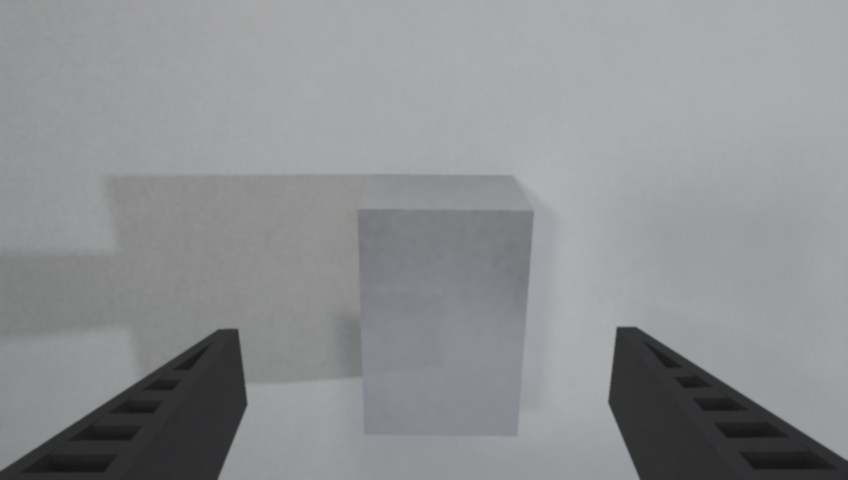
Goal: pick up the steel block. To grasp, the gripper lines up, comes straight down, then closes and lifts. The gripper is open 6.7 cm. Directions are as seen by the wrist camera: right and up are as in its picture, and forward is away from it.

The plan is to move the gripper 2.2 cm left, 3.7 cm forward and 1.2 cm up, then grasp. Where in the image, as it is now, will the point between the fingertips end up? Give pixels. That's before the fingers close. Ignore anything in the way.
(335, 284)

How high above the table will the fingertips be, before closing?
0.6 cm

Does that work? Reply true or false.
false
